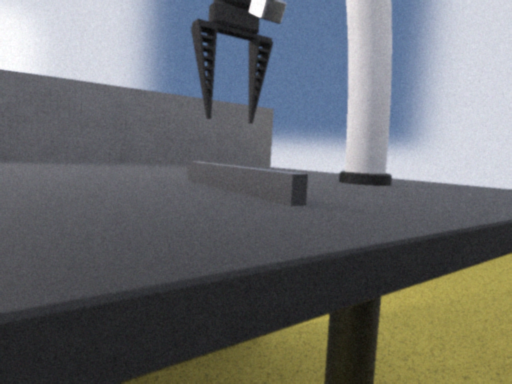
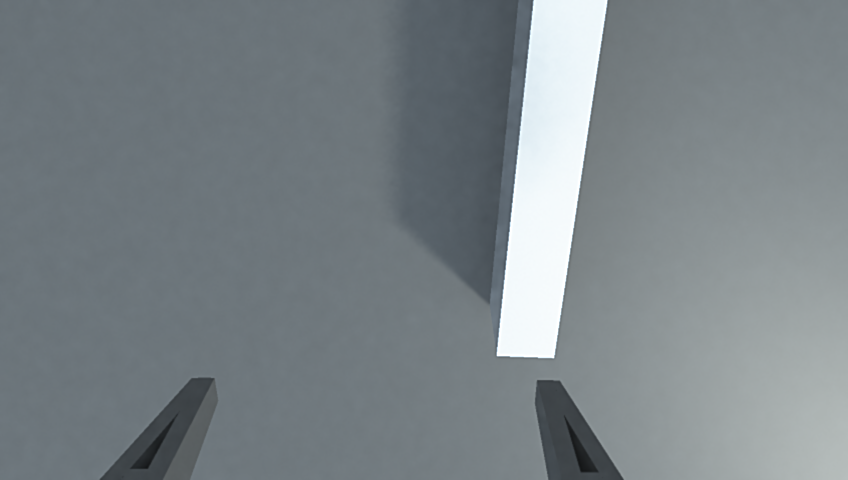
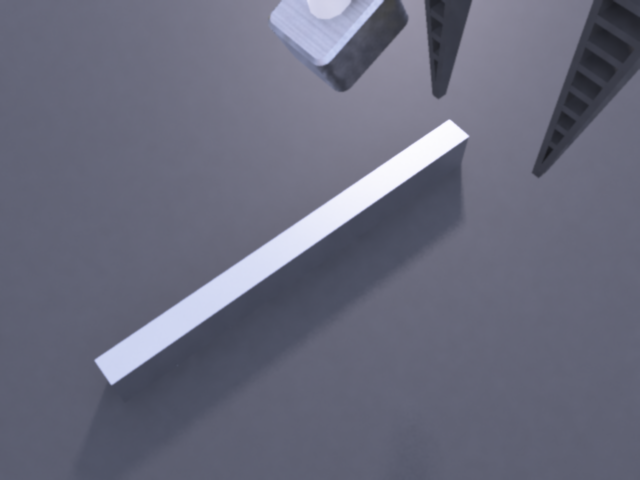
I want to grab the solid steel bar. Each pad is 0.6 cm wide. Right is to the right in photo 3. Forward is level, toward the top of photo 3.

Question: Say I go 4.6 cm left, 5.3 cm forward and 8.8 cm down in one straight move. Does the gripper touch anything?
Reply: Yes.
